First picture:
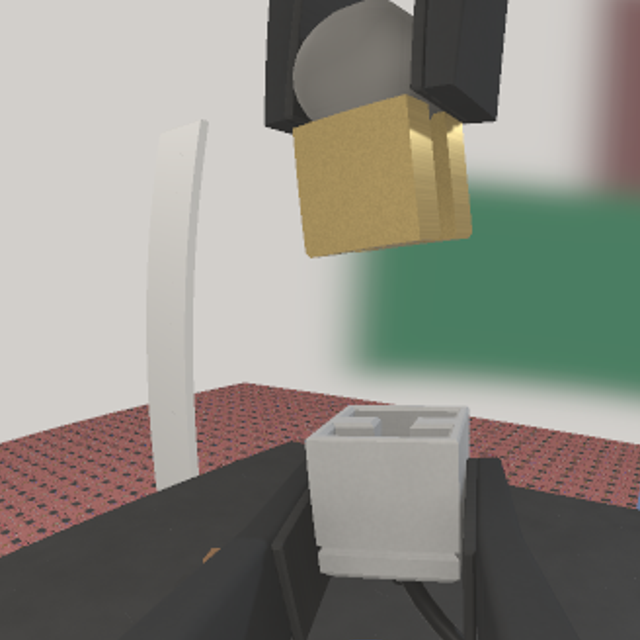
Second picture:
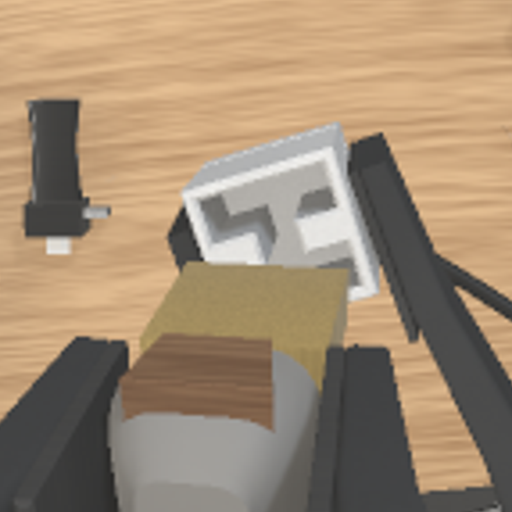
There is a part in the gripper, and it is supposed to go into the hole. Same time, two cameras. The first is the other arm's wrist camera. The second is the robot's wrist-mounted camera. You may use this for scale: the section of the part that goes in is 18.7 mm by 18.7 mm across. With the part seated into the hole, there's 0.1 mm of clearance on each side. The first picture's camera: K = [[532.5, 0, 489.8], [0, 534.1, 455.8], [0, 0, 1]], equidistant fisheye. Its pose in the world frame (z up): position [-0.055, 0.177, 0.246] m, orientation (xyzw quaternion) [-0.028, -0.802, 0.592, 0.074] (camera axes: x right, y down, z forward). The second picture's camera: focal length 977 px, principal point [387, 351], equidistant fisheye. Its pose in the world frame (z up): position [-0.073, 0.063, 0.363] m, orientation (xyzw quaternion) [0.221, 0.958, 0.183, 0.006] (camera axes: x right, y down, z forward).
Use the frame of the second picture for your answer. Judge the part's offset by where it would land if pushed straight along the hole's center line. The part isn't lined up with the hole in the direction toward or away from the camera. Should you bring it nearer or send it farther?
Nearer

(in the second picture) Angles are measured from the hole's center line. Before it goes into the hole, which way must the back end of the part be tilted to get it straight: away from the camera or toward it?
The back end must be tilted 7.0° toward the camera.

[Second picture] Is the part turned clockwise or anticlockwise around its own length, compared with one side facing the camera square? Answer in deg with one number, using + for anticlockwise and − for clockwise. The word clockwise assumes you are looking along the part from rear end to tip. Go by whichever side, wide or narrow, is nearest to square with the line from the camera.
19.9

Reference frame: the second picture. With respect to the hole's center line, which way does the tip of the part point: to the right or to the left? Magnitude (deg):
right, 2.2 deg

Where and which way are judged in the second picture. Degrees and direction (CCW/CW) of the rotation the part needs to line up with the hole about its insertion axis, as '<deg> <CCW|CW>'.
18.0 CCW

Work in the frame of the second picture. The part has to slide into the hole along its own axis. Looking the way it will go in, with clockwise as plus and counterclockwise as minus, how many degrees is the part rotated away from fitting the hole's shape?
+18.0°
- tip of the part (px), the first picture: [393, 246]
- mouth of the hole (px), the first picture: [394, 419]
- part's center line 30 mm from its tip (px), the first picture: [375, 61]
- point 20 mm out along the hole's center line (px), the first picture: [392, 296]
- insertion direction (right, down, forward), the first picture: [-0.01, 0.95, 0.30]
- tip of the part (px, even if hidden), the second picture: [270, 333]
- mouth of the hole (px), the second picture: [279, 244]
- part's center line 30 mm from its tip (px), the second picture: [214, 484]
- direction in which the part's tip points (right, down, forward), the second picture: [0.07, -0.48, 0.87]
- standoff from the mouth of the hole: 28 mm
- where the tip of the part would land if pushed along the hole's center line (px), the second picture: [291, 262]
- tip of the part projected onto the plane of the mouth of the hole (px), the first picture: [395, 424]
